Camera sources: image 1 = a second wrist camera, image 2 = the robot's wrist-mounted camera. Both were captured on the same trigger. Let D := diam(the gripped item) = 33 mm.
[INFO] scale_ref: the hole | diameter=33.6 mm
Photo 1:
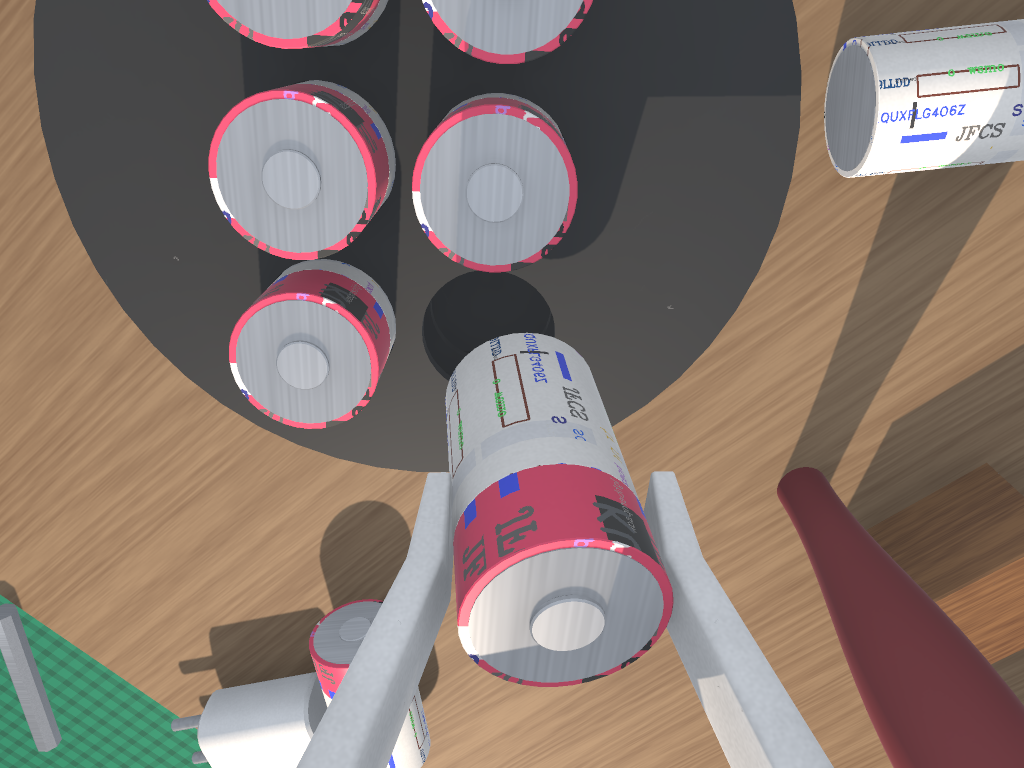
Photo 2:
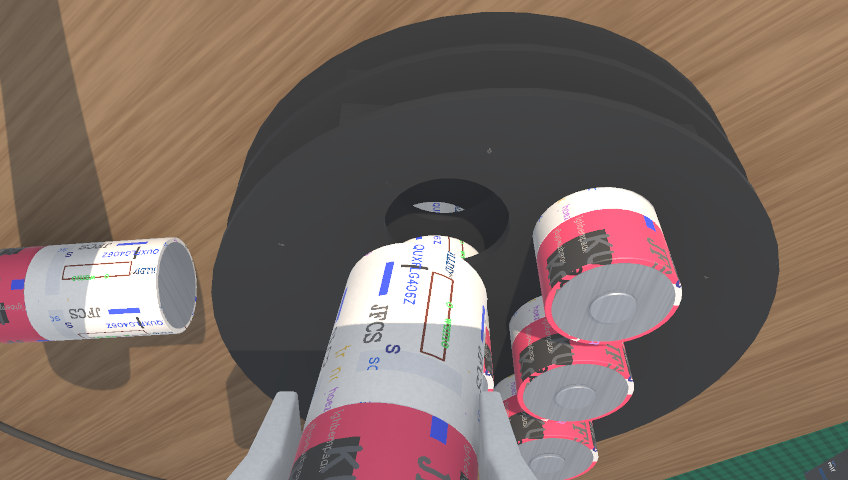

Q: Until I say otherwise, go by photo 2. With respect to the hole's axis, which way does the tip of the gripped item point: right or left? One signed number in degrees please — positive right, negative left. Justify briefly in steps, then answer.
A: Tip at (416, 297)
30 mm back along its center line: (398, 399)
If it were straight, that would be at (415, 410)
The difference has a component of 15.9 px left
At about 4.97 px/mm, that's 15.9 / 4.97 = 3.2 mm
Its back end leans asin(3.2 / 30) = 6° that way, so its tip points right
So: 6

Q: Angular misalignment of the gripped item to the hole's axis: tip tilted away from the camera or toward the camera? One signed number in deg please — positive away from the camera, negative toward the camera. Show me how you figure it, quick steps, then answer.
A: Tip at (416, 297)
30 mm back along its center line: (398, 399)
If it were straight, that would be at (415, 410)
The difference has a component of 9.8 px toward the camera
At about 2.67 px/mm, that's 9.8 / 2.67 = 3.7 mm
Its back end leans asin(3.7 / 30) = 7° that way, so its tip points away from the camera
So: 7

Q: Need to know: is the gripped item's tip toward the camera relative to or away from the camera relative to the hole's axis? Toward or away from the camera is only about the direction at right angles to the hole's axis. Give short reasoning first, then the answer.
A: Photo 2: tip at (416, 297), hole at (447, 226)
Photo 1: tip at (520, 398), hole at (488, 334)
Let g be the gap along the axis, d the offset away from photo 2's camera, and s the offset to the right in photo 2
s ≈ -7.8 mm
In photo 2 it looks 16.2 mm out along the axis: 0.69 g + 0.72 d + 0.02 s = 16.2
In photo 1 it looks 13.3 mm out along the axis: 0.37 g - 0.92 d + 0.11 s = 13.3
Solving: g = 28.0 mm, d = -4.1 mm
So: toward
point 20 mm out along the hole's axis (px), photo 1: (485, 366)
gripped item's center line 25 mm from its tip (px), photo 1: (535, 469)
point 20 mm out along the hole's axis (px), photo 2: (449, 283)
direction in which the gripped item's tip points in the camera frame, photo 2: [0.11, -0.61, 0.78]
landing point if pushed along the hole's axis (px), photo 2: (417, 215)
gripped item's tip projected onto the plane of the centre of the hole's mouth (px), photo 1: (520, 348)

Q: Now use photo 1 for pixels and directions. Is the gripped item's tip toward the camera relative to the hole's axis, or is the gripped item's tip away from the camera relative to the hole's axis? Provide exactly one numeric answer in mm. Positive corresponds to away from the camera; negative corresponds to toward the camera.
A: 3.7

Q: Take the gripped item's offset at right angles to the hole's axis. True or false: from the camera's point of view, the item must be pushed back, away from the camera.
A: False
